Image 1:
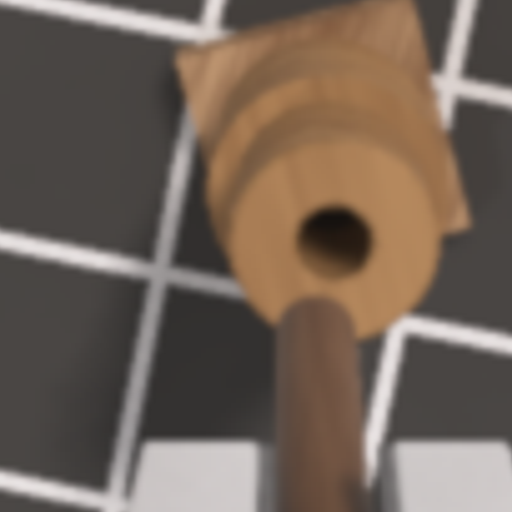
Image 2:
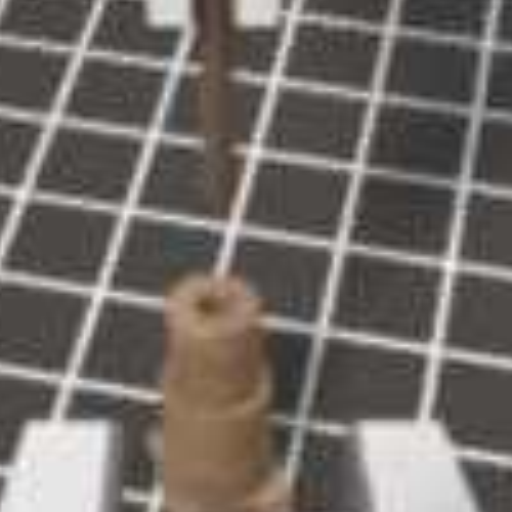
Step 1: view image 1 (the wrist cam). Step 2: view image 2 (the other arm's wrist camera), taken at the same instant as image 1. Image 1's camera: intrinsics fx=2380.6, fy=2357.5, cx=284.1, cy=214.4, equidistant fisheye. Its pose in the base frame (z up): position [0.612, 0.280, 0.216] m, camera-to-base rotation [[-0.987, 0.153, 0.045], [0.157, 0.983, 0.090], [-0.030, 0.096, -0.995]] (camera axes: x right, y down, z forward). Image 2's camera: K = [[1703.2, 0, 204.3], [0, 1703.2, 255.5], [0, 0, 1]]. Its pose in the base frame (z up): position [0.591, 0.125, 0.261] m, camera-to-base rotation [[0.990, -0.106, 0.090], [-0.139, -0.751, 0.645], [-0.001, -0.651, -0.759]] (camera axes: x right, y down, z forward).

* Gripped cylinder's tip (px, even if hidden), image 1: [315, 329]
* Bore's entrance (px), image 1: [334, 244]
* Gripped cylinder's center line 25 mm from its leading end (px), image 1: [322, 481]
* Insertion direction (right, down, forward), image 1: [0.00, -0.21, 0.98]
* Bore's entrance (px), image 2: [213, 303]
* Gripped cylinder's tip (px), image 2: [220, 196]
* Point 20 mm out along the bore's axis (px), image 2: [209, 211]
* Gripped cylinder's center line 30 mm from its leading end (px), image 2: [215, 28]
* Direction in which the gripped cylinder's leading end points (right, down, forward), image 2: [0.03, 0.78, 0.62]
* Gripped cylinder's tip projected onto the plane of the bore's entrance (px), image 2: [223, 301]
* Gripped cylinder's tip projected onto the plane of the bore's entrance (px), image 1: [311, 248]
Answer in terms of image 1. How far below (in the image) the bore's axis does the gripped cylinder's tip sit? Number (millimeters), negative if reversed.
0.3
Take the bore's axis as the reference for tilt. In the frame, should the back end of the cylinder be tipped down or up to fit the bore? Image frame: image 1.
up
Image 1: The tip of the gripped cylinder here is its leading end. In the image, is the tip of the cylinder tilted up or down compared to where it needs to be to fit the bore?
up
